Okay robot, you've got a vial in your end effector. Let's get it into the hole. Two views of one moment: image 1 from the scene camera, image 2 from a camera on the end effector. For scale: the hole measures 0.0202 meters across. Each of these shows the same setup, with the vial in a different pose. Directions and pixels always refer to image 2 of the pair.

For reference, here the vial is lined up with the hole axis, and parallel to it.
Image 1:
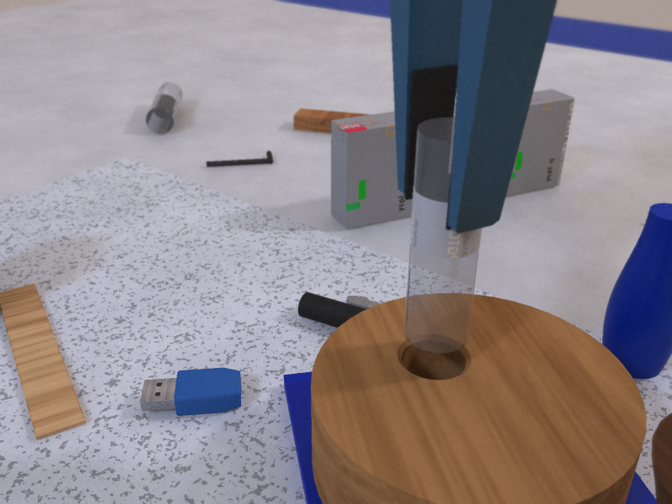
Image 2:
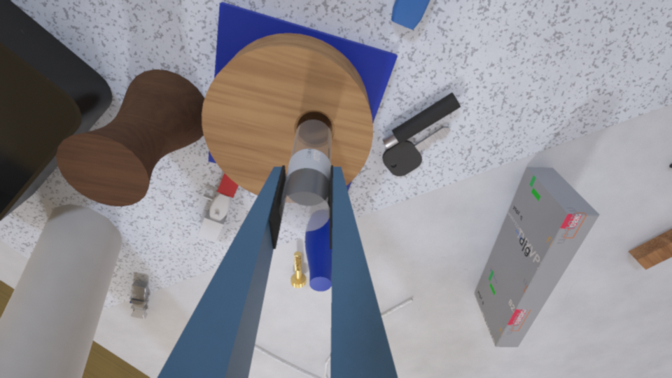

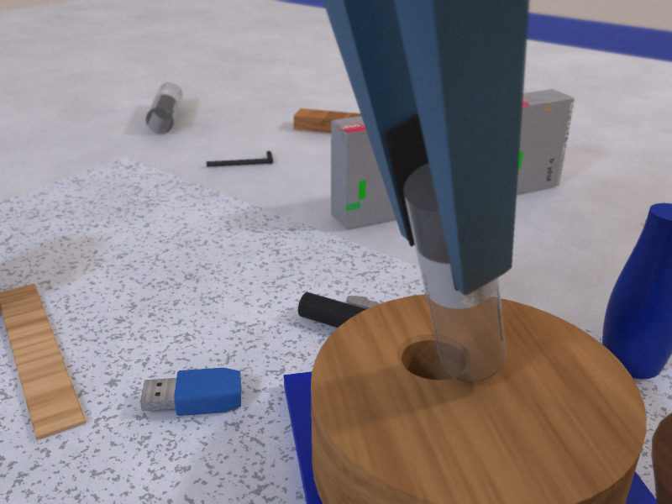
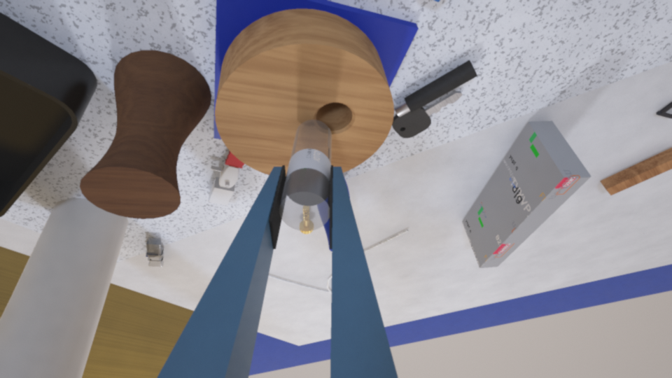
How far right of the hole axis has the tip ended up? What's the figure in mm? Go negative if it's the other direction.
-12.2
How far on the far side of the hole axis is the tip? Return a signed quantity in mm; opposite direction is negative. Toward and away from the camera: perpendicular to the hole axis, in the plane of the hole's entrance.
4.4

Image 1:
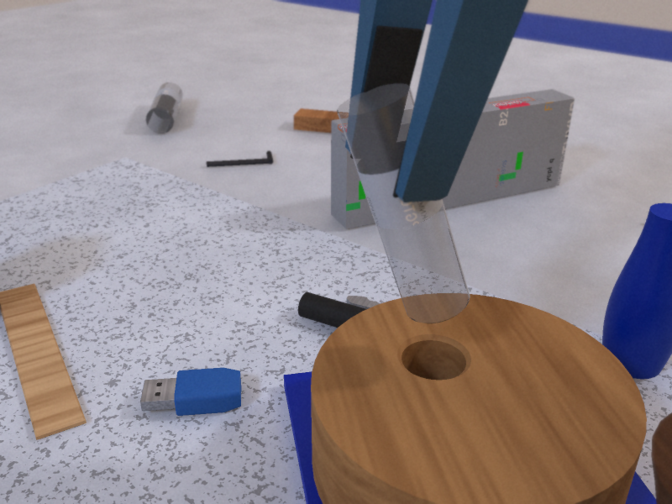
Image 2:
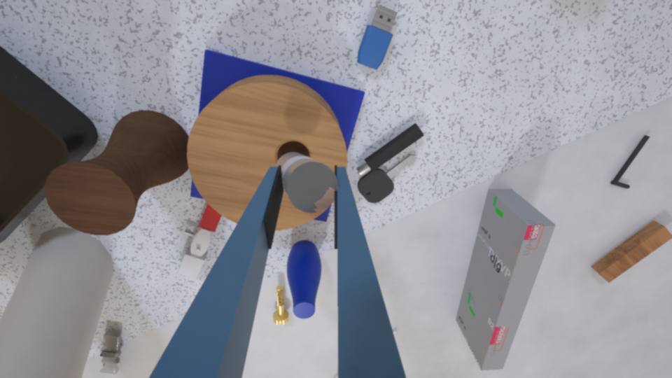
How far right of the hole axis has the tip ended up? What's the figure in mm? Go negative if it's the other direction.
0.2
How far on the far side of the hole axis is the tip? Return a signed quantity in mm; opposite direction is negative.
-0.1

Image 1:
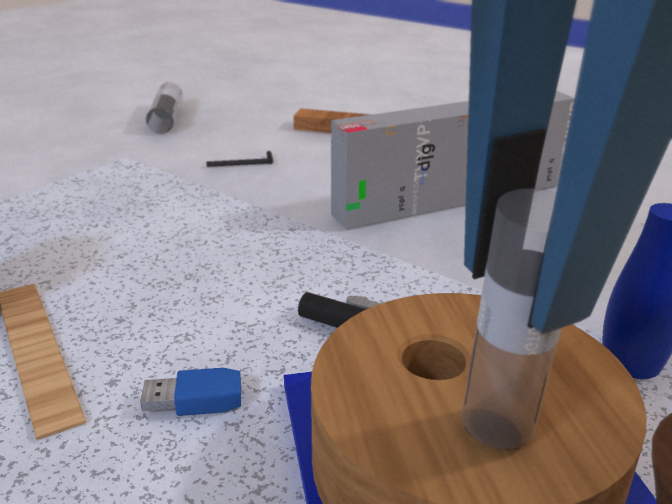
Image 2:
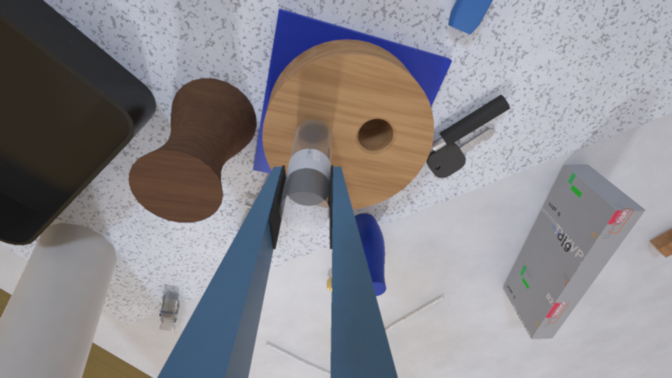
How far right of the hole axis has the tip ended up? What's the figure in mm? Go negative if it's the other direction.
-33.6
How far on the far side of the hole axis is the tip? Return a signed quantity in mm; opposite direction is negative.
-9.1

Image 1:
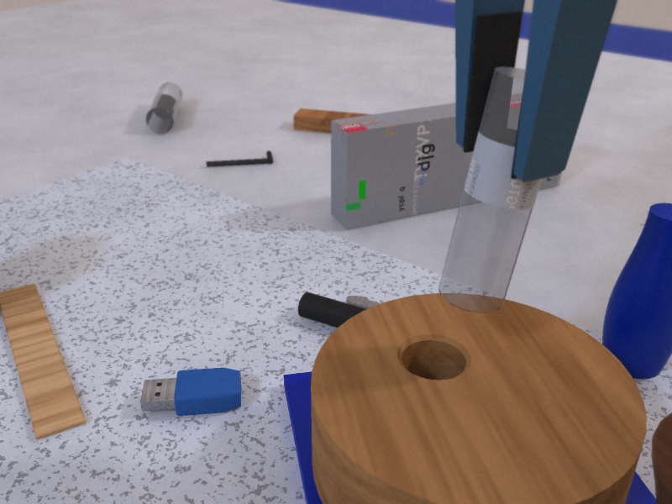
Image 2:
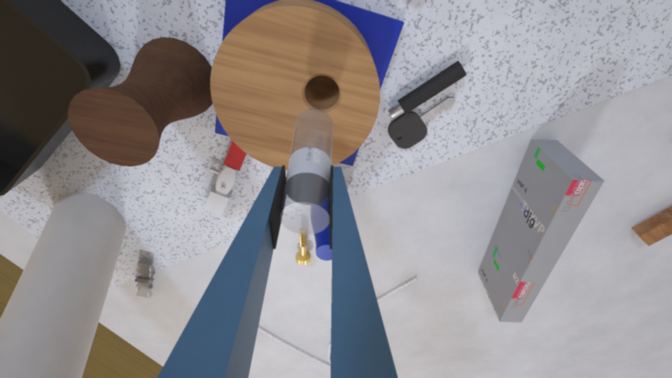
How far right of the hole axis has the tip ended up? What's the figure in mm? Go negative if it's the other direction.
-2.3
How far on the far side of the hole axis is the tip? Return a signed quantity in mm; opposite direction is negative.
8.9
